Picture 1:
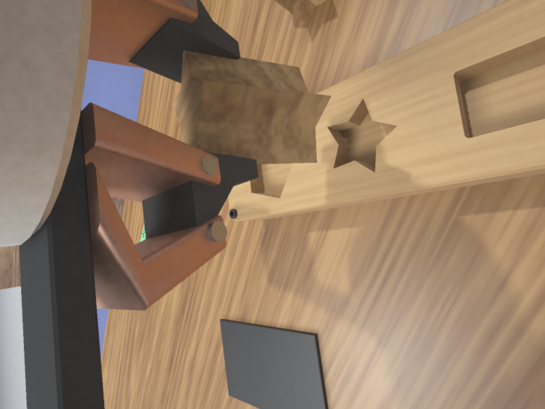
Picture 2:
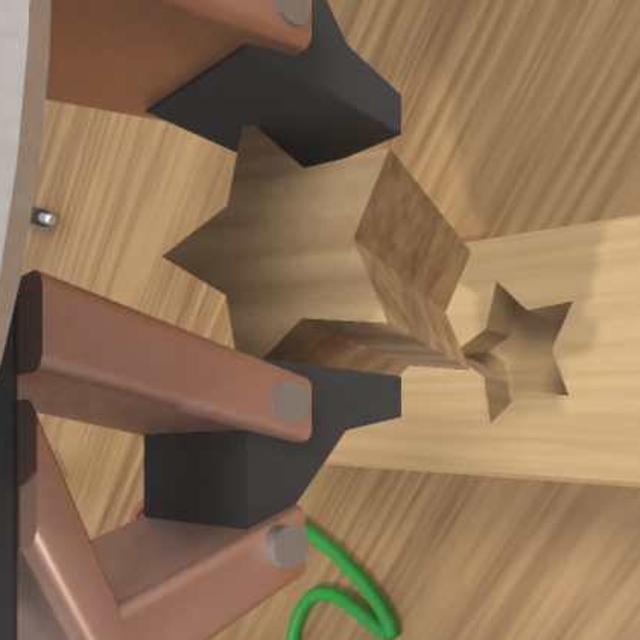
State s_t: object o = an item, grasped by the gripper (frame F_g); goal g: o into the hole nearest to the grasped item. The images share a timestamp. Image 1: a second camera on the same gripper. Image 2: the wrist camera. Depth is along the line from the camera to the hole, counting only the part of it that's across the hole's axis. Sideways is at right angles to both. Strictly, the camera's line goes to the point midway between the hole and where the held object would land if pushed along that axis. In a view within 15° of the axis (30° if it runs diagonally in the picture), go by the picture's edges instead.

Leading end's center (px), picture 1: (298, 121)
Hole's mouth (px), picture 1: (357, 138)
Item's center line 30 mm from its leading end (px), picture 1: (218, 116)
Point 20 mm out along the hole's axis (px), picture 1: (335, 131)
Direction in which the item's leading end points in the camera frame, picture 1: [0.86, -0.09, 0.50]
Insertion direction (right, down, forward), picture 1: [0.67, -0.02, 0.74]
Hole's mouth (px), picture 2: (513, 351)
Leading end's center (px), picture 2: (394, 315)
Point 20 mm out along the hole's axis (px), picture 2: (469, 338)
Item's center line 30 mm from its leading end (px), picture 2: (316, 267)
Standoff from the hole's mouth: 46 mm
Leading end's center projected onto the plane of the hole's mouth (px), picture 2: (513, 350)
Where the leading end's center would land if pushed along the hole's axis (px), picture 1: (357, 139)

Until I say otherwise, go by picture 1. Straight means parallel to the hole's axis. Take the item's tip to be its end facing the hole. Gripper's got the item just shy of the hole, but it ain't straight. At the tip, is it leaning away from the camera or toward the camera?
Toward

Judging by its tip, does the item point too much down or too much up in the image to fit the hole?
up

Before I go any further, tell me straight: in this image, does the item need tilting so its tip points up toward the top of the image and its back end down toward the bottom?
No

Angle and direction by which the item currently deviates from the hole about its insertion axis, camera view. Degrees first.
3° counterclockwise

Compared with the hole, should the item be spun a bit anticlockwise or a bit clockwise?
clockwise

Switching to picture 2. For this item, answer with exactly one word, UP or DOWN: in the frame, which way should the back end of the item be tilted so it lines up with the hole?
DOWN
